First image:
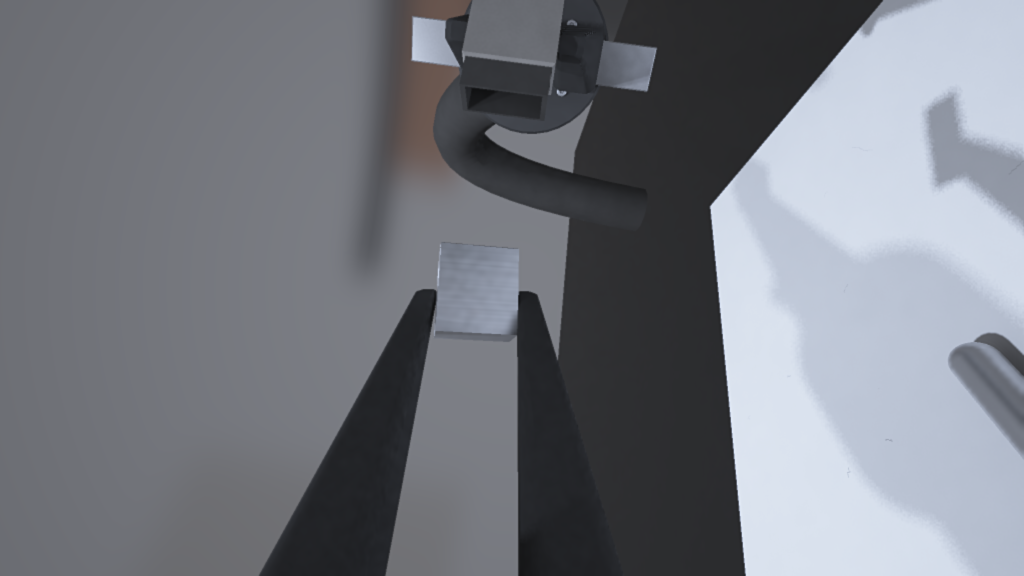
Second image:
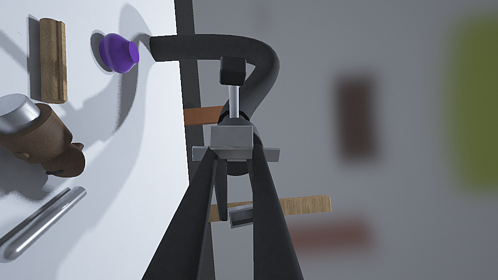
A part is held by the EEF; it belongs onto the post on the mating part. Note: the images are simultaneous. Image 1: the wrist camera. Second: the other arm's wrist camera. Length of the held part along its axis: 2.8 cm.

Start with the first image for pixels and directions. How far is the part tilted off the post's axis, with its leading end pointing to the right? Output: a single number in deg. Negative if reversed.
-7
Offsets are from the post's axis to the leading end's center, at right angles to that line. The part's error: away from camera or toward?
Away from the camera.
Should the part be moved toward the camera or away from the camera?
toward the camera
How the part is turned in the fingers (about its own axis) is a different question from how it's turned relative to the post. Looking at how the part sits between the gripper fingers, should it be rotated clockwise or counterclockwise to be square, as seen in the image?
Counterclockwise
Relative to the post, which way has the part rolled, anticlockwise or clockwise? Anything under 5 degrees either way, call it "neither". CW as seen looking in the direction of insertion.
Clockwise
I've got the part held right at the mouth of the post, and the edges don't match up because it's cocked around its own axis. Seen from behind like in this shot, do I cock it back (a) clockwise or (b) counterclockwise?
b
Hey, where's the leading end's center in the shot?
[477, 252]
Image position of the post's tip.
[503, 103]
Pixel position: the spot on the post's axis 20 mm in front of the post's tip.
[491, 176]
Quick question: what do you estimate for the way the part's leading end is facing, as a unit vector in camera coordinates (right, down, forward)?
[0.02, -0.96, 0.28]
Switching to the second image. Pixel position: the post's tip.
[237, 152]
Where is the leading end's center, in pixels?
[244, 216]
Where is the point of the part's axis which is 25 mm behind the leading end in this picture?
[241, 213]
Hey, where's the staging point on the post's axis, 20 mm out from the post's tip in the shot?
[238, 156]
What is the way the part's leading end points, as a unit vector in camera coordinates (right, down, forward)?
[0.12, -0.21, -0.97]
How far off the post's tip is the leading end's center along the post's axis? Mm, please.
21.7 mm
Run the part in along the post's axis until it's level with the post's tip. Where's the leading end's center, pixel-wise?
[243, 220]
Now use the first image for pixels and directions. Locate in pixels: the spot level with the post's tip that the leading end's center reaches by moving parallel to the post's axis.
[487, 193]
